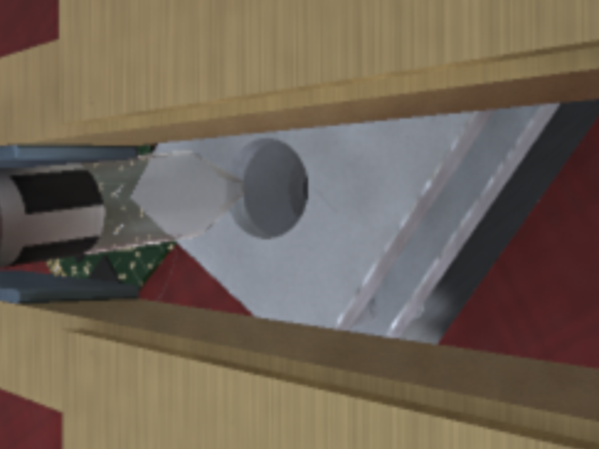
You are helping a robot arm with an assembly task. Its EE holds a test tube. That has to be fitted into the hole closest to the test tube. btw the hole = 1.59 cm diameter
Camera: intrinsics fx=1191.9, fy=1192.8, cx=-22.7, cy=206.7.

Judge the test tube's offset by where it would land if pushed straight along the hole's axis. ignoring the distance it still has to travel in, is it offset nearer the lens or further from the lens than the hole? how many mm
further from the lens, 1.1 mm
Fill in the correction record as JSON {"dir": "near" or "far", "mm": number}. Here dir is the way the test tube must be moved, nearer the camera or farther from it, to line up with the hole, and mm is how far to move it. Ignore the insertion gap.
{"dir": "near", "mm": 1.1}
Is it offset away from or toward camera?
Away
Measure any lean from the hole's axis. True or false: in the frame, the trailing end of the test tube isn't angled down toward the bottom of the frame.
False
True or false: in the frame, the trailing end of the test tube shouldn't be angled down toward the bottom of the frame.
True
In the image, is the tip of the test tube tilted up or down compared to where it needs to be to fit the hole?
up
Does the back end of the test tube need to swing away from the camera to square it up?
No
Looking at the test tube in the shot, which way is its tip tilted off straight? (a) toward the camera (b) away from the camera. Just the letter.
a
